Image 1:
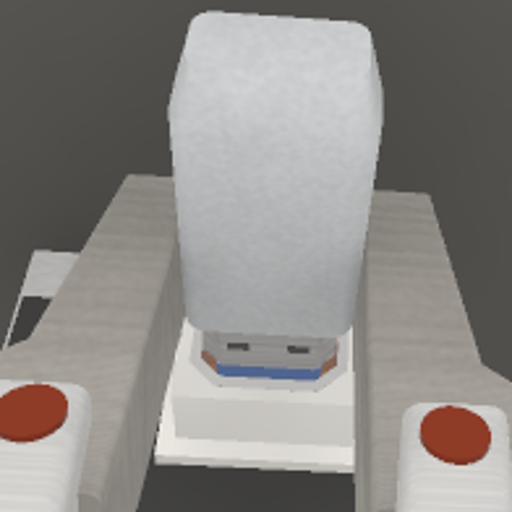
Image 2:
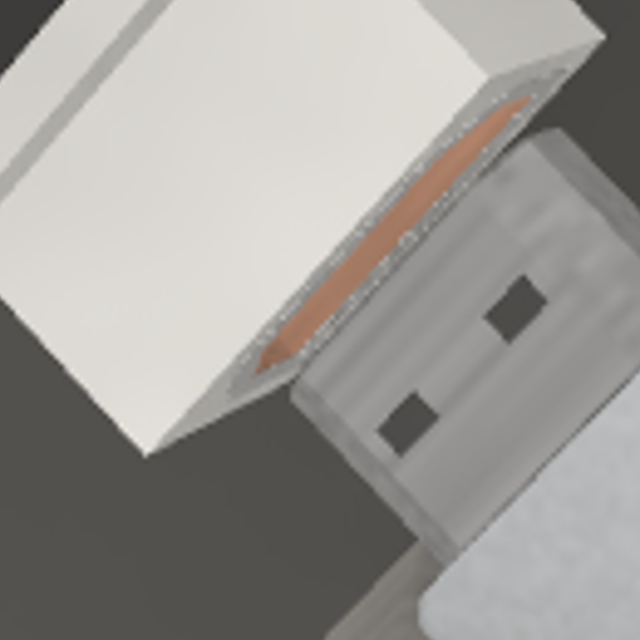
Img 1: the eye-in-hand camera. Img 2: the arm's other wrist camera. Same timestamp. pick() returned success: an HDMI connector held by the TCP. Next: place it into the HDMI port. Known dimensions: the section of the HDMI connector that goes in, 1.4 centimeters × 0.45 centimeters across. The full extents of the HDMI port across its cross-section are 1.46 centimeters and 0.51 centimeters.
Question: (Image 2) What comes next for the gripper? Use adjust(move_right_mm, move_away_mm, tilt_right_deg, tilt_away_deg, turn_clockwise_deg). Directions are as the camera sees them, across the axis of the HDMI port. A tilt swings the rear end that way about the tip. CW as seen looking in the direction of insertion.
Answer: adjust(-0.1, -0.2, 0, 0, 0)
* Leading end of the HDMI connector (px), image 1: (269, 348)
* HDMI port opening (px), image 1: (269, 356)
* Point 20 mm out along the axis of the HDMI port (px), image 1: (273, 250)
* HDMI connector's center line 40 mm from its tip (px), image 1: (278, 91)
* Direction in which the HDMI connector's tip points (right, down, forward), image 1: [-0.09, 0.72, 0.69]
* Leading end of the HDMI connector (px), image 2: (408, 265)
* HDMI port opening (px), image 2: (381, 241)
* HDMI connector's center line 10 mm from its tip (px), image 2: (597, 466)
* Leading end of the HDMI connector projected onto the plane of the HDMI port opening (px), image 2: (384, 239)
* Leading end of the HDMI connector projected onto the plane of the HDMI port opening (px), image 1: (269, 354)
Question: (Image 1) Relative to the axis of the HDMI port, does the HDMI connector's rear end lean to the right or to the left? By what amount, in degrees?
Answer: 0.0°
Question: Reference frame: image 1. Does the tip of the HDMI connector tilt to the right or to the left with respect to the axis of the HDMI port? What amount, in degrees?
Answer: 0.0°
